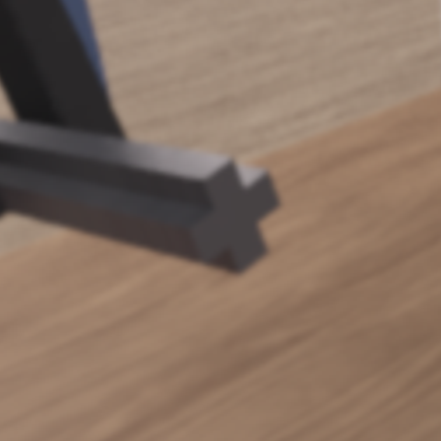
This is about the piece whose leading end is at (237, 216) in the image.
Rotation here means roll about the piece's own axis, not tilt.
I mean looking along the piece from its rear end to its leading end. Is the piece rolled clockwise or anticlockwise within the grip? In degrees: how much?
Clockwise, 9.2°
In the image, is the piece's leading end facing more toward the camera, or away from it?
Toward
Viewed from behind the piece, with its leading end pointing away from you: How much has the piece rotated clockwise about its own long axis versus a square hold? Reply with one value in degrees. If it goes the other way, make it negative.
9.2
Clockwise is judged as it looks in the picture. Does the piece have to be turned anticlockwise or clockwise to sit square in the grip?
Clockwise
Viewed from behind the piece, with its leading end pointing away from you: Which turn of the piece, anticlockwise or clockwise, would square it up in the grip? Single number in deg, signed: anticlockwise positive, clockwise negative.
9.2
